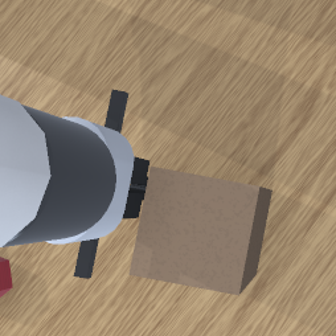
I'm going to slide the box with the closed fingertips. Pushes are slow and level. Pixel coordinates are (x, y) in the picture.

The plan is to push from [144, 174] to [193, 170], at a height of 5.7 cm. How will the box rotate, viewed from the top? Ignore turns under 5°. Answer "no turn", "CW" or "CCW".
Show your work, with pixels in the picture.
In the picture, it goes mostly right.
The center of mass is at [210, 226].
The push's line passes above the center of mass.
Pushing right, above the center of mass, turns it clockwise.
Answer: CW
